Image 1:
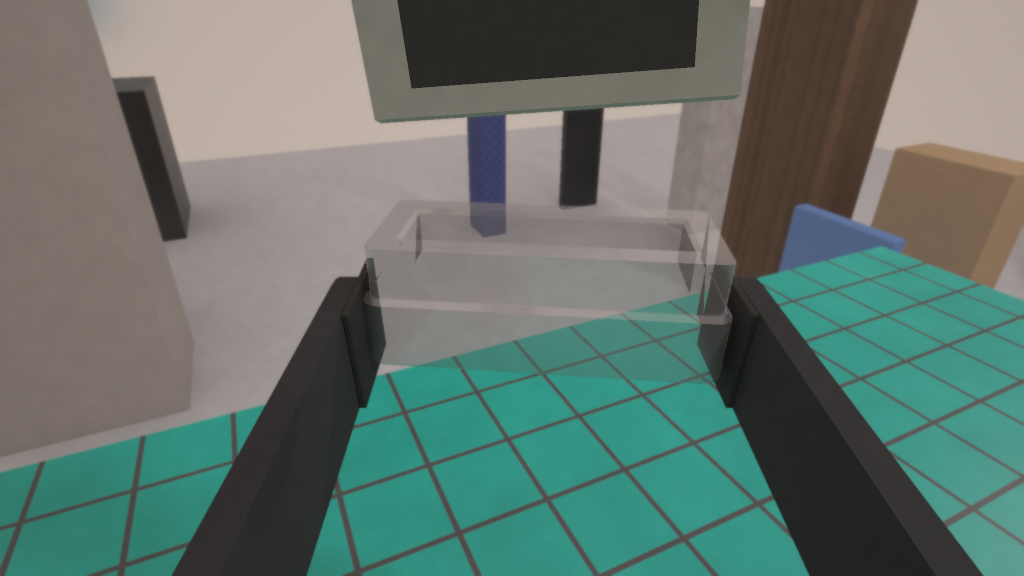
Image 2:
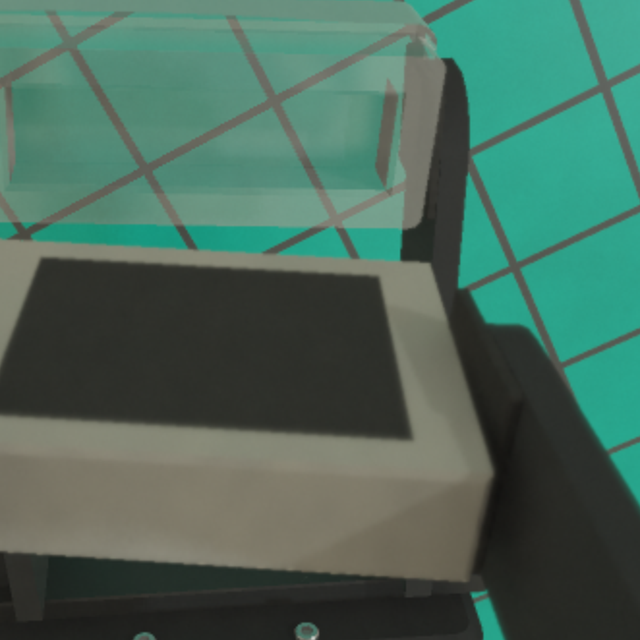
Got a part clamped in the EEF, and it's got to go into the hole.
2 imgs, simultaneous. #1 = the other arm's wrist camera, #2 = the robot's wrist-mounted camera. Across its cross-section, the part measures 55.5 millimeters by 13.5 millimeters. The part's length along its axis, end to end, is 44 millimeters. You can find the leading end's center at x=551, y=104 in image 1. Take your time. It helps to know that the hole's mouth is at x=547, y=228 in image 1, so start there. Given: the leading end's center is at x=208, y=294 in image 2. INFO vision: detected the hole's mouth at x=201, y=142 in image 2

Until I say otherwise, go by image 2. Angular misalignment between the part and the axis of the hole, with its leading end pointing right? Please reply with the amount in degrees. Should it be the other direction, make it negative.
5.1
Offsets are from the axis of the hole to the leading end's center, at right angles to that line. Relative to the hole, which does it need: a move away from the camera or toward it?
toward
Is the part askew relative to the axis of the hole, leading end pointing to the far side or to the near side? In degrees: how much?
Far side, 1.0°
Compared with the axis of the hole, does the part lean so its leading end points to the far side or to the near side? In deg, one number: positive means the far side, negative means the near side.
1.0
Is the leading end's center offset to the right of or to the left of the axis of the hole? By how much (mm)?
Left, 2 mm
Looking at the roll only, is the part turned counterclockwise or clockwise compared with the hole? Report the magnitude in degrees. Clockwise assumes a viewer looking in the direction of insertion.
0.0°
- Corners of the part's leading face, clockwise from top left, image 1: x=381, y=123, x=401, y=108, x=715, y=86, x=733, y=99
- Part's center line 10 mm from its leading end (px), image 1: x=548, y=37
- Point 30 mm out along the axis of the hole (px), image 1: x=553, y=71
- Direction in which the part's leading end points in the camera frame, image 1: [0.08, 0.88, 0.47]
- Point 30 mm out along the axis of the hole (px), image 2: x=212, y=231
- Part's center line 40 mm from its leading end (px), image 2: x=192, y=486
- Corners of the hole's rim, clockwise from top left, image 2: x=3, y=89, x=399, y=97, x=386, y=192, x=9, y=185
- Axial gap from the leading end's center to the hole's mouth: 26 mm
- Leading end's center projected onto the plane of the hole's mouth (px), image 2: x=199, y=210
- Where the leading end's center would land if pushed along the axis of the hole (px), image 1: x=546, y=251
